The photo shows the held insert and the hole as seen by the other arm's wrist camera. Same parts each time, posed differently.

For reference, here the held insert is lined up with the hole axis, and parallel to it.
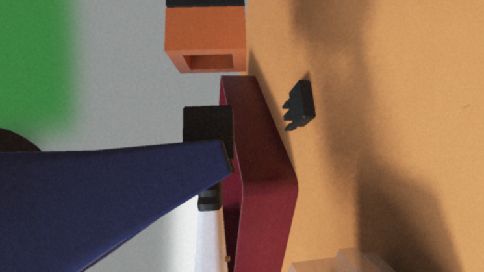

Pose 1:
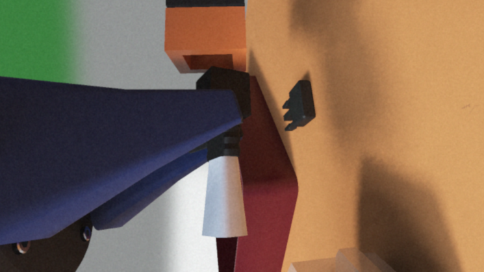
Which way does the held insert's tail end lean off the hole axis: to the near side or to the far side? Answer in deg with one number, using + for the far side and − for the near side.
-7.1
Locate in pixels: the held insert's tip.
[222, 76]

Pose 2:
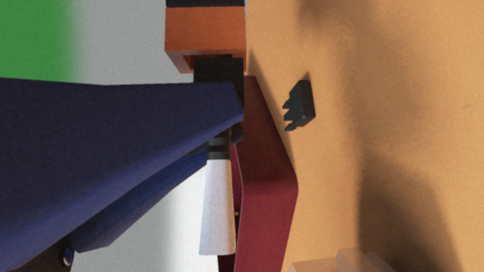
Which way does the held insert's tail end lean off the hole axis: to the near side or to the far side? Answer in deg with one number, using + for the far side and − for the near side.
-3.6
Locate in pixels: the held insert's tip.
[220, 66]

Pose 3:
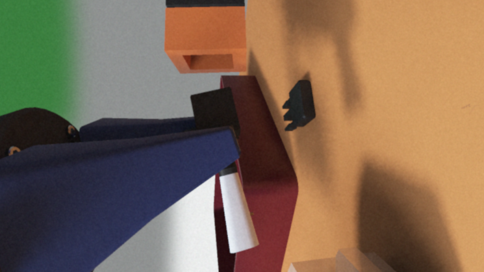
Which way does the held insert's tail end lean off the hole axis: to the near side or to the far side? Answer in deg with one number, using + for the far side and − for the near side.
-4.7
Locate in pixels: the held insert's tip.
[211, 96]

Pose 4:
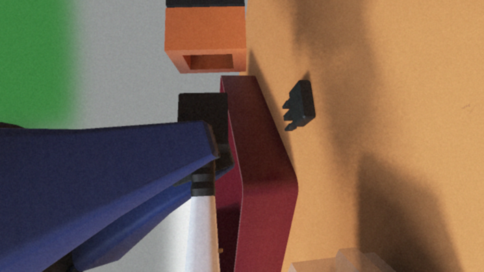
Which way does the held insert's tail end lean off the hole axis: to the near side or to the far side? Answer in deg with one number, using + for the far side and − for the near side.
-6.8
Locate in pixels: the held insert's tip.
[204, 99]

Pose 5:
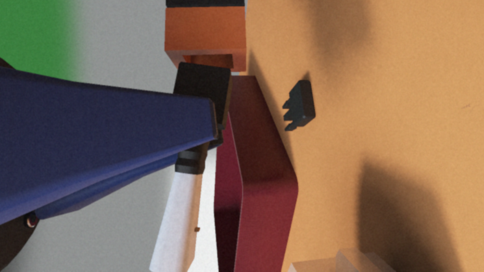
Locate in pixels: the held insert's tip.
[208, 72]

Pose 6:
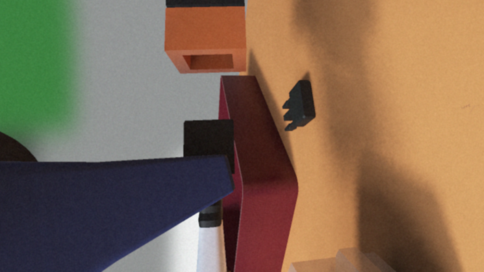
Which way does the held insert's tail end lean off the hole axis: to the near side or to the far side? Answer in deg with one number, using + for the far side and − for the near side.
0.7
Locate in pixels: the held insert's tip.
[210, 122]

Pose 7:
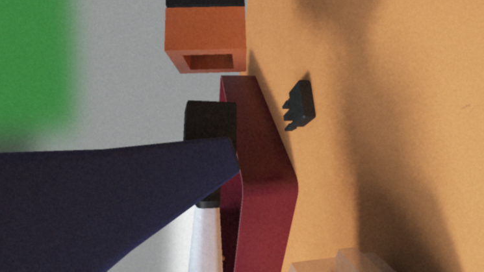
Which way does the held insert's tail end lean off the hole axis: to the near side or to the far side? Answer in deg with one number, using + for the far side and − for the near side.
-0.9
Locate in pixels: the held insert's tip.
[209, 105]
